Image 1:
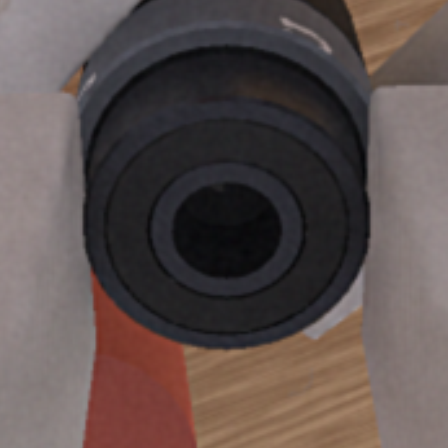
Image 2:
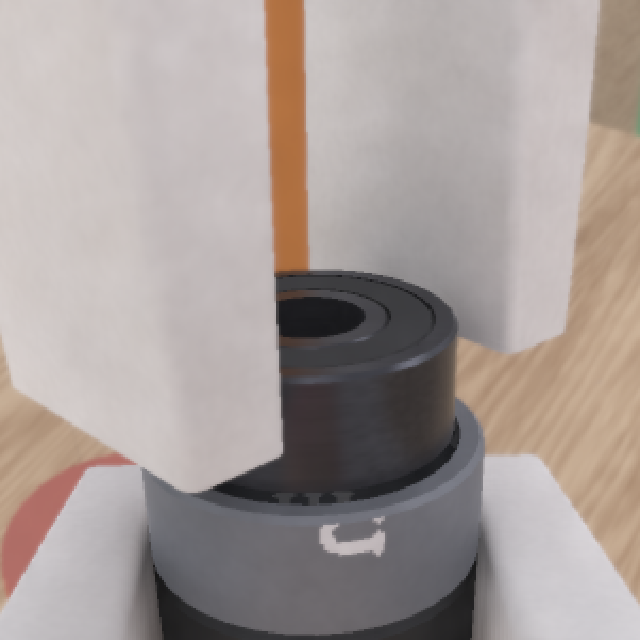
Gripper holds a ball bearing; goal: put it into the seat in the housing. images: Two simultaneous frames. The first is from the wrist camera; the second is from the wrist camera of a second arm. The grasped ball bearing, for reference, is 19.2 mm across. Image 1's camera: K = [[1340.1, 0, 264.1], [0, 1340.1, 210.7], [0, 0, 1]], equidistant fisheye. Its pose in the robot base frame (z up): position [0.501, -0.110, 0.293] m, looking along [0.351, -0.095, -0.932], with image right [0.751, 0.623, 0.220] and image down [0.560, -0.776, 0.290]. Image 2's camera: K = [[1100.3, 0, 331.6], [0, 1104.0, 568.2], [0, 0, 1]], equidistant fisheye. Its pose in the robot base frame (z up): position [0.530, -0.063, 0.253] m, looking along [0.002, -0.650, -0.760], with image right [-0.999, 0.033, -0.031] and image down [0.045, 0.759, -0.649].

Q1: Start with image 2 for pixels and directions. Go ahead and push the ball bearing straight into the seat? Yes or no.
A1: Yes. It's lined up and straight, so guide it straight in.
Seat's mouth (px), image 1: [225, 176]
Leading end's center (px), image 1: [225, 180]
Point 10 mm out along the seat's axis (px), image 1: [227, 245]
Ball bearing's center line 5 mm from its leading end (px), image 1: [226, 213]
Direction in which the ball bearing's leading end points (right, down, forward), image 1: [-0.03, -0.47, 0.88]
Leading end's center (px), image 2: [311, 420]
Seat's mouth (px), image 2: [311, 428]
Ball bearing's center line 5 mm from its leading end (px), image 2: [309, 352]
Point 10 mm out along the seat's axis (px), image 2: [308, 288]
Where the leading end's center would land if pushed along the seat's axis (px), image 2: [311, 427]
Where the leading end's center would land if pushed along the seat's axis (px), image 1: [225, 177]
